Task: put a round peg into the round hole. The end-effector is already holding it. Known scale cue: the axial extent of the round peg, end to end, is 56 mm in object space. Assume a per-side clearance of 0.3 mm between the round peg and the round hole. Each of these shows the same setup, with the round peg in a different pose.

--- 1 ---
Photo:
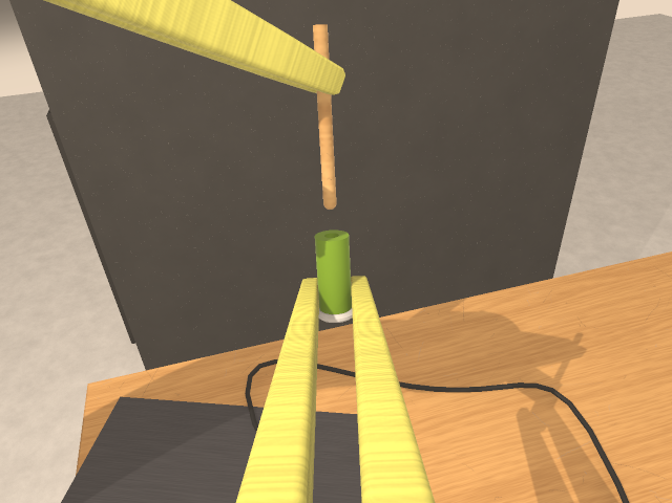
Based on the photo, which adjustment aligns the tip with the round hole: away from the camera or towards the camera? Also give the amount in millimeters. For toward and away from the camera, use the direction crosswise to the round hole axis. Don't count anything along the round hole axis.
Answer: 0 mm

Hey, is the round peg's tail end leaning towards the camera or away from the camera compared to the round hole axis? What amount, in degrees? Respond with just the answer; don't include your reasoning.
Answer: 0 degrees

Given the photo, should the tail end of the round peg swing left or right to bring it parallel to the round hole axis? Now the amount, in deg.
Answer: 0 degrees

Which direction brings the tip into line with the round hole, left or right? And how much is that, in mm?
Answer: 0 mm
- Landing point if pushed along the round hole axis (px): [331, 235]

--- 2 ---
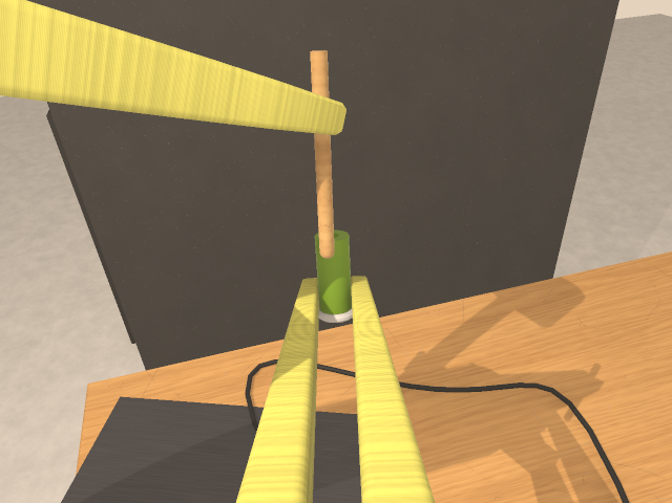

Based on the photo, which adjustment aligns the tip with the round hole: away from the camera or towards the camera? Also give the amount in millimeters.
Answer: Away, 26 mm

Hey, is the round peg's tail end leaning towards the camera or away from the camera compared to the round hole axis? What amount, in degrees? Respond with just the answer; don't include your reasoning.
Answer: Towards, 3 degrees

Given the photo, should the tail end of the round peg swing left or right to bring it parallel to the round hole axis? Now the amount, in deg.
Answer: Left, 1 degree

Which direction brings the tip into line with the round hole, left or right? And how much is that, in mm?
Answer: Right, 2 mm
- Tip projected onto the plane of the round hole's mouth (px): [327, 264]

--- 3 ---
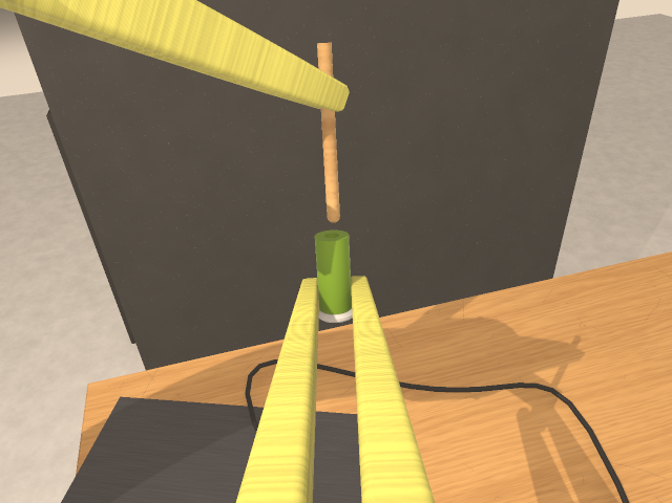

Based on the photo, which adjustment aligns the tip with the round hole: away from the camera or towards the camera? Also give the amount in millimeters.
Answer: Towards, 1 mm

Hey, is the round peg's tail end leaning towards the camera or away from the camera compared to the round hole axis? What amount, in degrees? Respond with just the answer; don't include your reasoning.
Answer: 0 degrees

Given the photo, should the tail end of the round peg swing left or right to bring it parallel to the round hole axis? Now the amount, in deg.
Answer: 0 degrees

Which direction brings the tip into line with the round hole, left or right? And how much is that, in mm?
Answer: Left, 1 mm
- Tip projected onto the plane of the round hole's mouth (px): [334, 234]

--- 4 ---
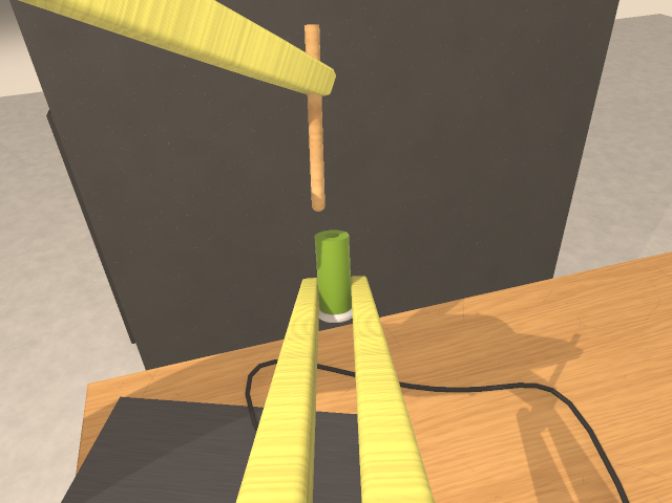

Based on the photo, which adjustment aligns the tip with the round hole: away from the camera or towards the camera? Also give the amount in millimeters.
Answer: Away, 2 mm

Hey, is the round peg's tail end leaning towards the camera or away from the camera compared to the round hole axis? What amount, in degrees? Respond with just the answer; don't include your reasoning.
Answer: Away, 1 degree

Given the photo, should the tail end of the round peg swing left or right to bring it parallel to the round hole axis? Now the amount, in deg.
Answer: Left, 1 degree

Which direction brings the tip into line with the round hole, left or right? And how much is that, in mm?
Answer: Right, 4 mm
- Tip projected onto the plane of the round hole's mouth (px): [320, 237]

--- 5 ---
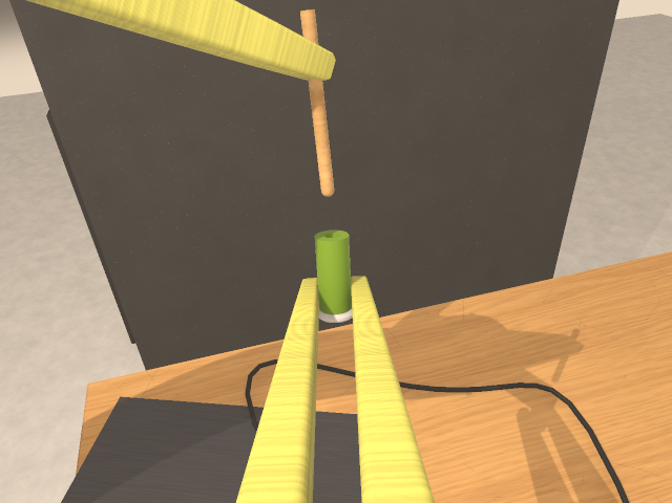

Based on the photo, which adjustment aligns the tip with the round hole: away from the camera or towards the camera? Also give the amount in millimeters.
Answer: Towards, 1 mm

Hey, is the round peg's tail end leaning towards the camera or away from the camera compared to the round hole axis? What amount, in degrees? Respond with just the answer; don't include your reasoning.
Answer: Towards, 1 degree

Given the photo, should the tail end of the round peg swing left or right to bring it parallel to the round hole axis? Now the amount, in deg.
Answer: Right, 3 degrees

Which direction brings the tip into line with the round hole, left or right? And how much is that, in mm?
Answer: 0 mm
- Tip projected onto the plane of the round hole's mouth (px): [330, 234]

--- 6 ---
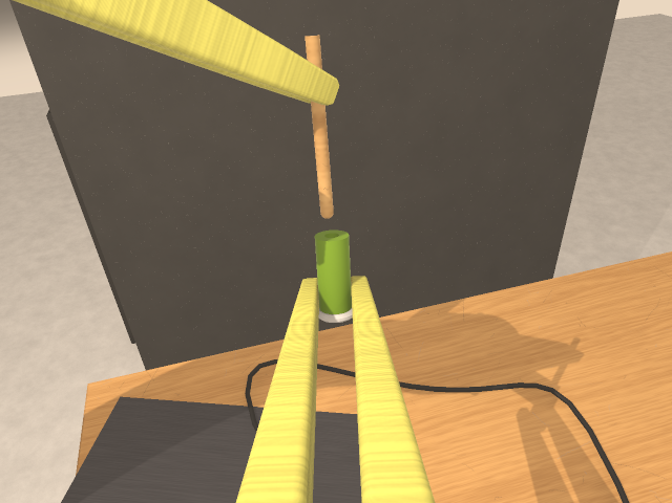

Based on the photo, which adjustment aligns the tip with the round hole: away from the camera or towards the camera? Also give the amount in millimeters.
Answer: 0 mm

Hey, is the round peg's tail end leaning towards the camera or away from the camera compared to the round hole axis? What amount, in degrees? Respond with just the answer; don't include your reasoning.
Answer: Towards, 2 degrees

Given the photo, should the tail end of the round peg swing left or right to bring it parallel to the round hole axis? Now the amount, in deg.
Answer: Right, 1 degree

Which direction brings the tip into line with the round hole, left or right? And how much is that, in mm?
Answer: Right, 1 mm
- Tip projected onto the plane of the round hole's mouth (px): [328, 236]

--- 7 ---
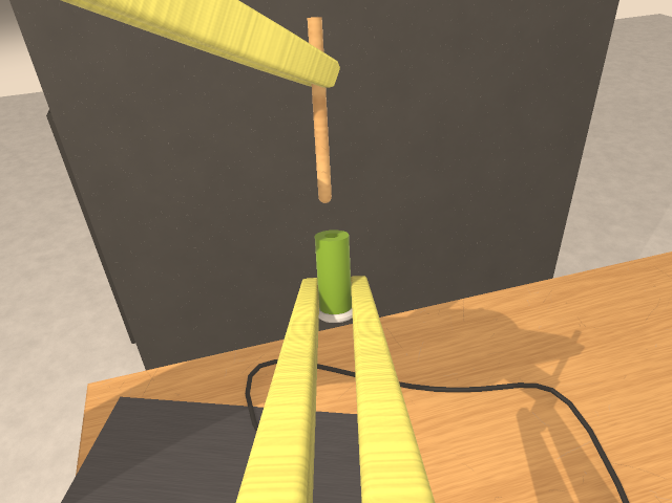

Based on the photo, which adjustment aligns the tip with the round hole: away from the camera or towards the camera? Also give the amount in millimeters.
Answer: Towards, 1 mm

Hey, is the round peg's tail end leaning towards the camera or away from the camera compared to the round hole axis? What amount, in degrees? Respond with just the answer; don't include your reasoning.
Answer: 0 degrees

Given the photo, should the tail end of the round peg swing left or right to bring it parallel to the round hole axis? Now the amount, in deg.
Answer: 0 degrees

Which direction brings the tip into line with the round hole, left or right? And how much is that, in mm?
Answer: Right, 1 mm
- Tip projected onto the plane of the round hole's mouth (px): [327, 234]

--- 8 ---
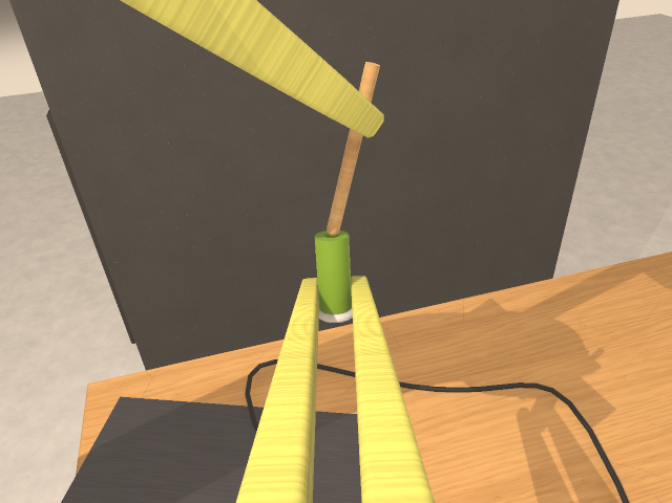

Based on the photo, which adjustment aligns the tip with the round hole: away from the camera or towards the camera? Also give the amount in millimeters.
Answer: 0 mm

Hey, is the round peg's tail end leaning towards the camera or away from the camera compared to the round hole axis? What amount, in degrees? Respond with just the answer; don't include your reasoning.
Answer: Towards, 9 degrees

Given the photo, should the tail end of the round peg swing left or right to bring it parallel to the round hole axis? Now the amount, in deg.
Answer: Left, 15 degrees

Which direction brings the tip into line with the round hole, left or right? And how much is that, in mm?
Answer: 0 mm
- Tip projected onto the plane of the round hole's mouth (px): [331, 235]
